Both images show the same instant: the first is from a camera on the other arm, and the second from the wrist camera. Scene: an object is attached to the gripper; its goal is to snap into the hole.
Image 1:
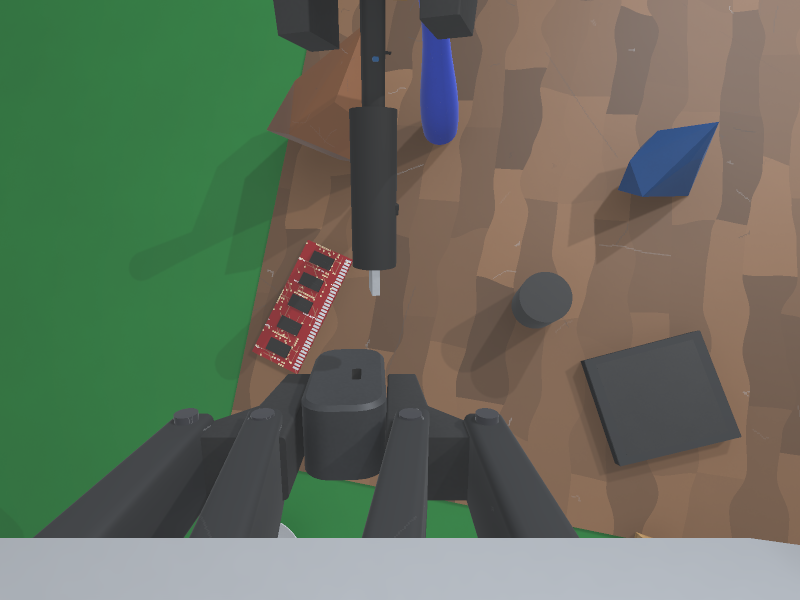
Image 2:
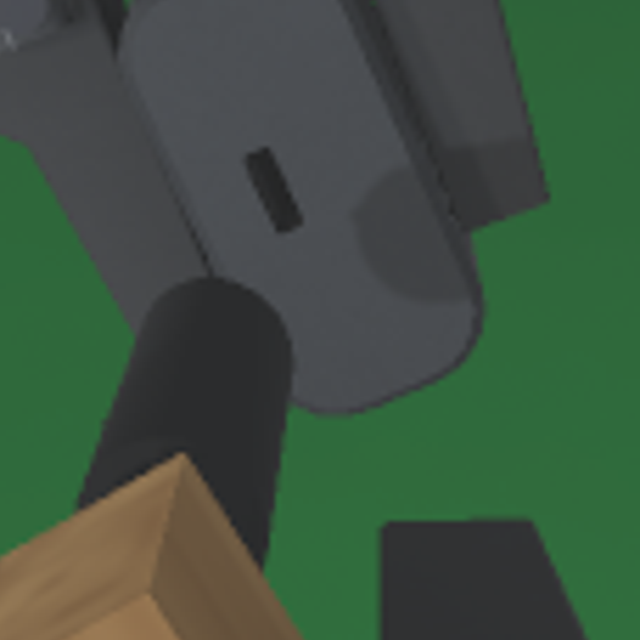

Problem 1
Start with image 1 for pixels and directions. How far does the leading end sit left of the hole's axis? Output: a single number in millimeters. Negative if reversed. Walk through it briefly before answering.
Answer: Leading end at (374, 292), hole at (356, 373)
Gap along the axis ≈ 19.4 mm
Pushed straight in, it lands at (375, 369)
Its miss has a component of 19.0 px right
Scale that way ≈ 4.15 px/mm
Offset = 19.0 / 4.15 = 4.6 mm
So: -4.6
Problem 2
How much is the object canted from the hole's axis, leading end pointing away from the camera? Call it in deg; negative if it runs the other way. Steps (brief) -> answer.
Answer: Leading end at (374, 292)
50 mm back along its center line: (372, 53)
If it were straight, that would be at (372, 58)
The difference has a component of 5.8 px toward the camera
At about 1.5 px/mm, that's 5.8 / 1.5 = 3.9 mm
Its rear end leans asin(3.9 / 50) = 4° that way, so its leading end points away from the camera
So: 4
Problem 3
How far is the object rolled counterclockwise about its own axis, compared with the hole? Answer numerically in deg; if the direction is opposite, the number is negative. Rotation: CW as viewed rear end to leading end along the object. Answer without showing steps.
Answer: 7
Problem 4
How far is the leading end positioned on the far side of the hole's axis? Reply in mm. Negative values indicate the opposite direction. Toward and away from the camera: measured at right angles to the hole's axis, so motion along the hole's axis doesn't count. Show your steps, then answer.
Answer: Image 1: leading end at (374, 292), hole at (356, 373)
Image 2: leading end at (222, 329), hole at (273, 191)
Let g be the gap along the axis, d the offset away from image 1's camera, and s the offset to the right in image 1
s ≈ 4.6 mm
In image 1 it looks 18.8 mm out along the axis: 0.93 g + 0.37 d - 0.01 s = 18.8
In image 2 it looks 9.5 mm out along the axis: 0.28 g + 0.84 d + 0.46 s = 9.5
Solving: g = 19.3 mm, d = 2.3 mm
So: 2.3
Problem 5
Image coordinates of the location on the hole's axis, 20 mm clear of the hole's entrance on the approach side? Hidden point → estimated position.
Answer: (354, 291)
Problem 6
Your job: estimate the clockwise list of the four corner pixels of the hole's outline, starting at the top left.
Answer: (352, 368), (361, 368), (360, 379), (350, 379)
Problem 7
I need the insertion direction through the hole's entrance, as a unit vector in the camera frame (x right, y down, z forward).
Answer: [0.00, 0.97, 0.22]
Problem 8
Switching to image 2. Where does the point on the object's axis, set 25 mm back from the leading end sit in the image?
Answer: (193, 446)
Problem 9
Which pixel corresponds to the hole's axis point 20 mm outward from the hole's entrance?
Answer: (269, 276)
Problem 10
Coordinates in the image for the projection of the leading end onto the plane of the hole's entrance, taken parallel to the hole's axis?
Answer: (231, 242)
